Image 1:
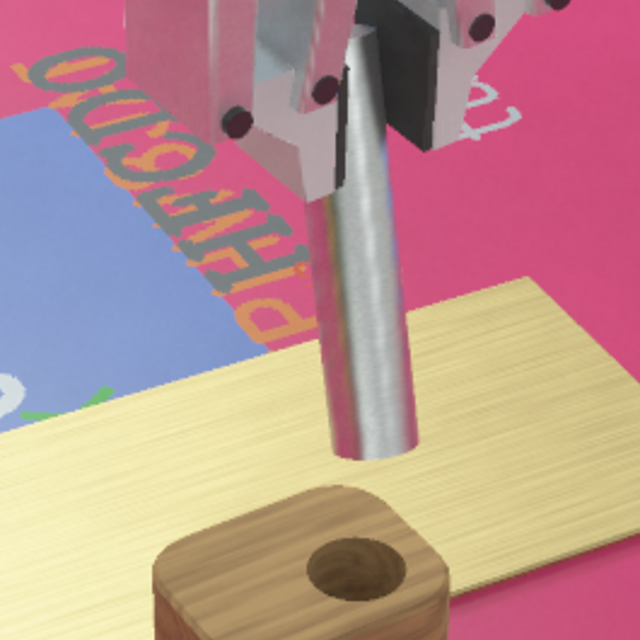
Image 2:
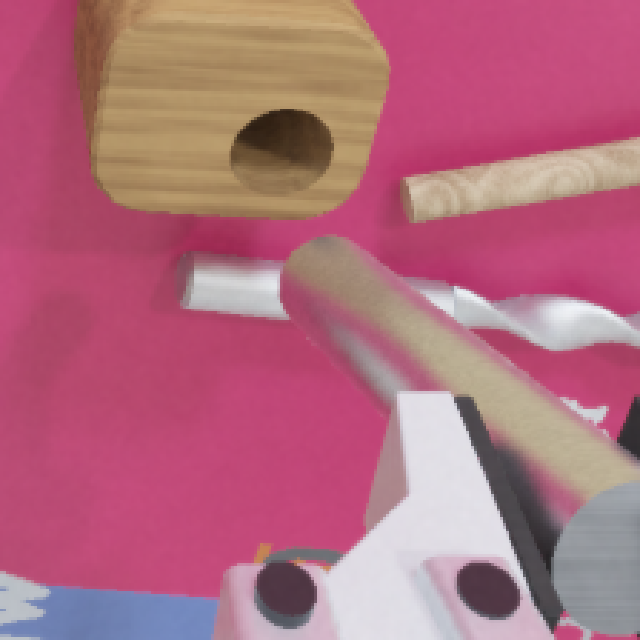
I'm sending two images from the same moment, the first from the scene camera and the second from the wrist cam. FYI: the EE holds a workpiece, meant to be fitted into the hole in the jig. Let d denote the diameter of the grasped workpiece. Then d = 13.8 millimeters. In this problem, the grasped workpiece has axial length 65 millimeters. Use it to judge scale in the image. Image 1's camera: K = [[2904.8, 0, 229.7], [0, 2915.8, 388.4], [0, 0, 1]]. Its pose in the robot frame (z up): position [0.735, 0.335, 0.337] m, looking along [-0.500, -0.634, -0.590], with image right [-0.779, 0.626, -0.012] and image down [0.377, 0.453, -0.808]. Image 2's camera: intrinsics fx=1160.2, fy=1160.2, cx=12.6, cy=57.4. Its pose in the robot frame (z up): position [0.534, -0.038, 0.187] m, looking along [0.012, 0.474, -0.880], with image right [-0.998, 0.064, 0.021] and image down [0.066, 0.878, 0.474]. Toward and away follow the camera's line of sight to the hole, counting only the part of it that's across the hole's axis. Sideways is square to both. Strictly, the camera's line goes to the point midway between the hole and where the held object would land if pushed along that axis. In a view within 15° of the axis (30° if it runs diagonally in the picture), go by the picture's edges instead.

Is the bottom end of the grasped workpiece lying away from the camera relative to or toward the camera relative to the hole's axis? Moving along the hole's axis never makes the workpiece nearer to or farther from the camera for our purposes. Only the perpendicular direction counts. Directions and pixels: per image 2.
Away
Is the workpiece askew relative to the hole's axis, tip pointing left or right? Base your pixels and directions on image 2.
Left
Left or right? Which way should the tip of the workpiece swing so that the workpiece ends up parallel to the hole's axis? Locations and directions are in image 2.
Right
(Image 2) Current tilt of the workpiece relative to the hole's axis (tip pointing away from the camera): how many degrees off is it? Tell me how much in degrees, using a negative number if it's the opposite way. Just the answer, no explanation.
15
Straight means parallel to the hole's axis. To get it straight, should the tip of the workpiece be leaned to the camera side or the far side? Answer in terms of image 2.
Lean it 15° to the camera side.
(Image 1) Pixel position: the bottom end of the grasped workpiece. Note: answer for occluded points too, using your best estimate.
[375, 445]
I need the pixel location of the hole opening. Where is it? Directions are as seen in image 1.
[356, 569]
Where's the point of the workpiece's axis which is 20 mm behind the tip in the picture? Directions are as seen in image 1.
[362, 322]
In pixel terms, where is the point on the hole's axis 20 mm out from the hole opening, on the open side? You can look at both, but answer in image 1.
[358, 470]
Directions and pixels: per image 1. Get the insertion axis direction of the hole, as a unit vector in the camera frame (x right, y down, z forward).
[0.01, 0.81, 0.59]
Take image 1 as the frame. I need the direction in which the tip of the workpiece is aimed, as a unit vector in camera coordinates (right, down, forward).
[0.12, 0.95, 0.29]
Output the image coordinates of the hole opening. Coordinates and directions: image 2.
[281, 153]
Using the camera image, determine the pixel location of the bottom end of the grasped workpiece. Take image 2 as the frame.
[326, 284]
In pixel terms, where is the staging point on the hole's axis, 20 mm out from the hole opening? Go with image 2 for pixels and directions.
[313, 231]
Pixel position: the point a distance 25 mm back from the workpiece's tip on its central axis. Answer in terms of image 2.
[410, 359]
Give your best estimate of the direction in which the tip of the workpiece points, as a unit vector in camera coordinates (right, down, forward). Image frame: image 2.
[-0.12, -0.16, 0.98]
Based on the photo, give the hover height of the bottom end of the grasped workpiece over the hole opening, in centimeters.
2.7 cm
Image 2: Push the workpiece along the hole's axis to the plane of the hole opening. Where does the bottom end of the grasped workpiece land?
[282, 173]
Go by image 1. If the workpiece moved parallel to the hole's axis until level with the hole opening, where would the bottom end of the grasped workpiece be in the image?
[372, 580]
